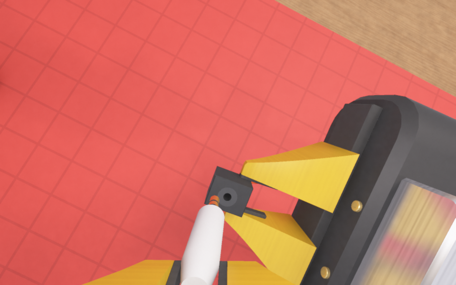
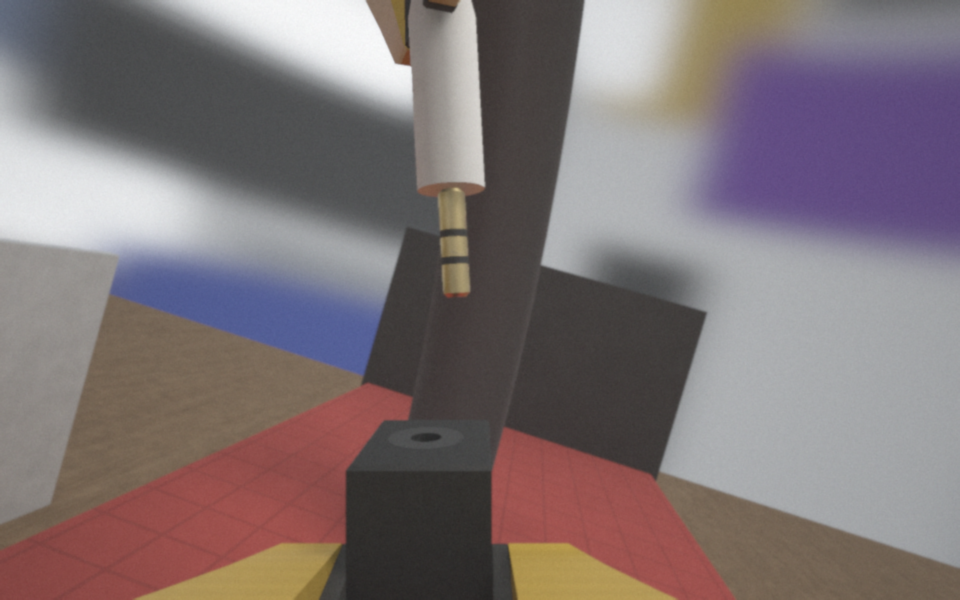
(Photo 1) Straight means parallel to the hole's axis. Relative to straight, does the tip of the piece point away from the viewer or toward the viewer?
toward
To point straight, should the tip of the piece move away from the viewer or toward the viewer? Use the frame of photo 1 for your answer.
away
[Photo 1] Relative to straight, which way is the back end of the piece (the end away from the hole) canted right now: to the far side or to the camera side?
Far side
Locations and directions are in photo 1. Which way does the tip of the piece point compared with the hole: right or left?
Right
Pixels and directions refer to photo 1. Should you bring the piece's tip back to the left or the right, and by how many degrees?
The left, 2°
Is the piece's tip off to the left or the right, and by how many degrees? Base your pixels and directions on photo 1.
The right, 2°
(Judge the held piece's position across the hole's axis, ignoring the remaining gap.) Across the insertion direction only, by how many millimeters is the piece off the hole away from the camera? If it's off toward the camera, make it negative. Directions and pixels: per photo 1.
-5.0 mm
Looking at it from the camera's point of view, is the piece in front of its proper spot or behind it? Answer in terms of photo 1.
front
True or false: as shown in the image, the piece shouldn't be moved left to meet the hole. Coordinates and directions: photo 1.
True
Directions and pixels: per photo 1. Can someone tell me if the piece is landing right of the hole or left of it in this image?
It's landing left of it.
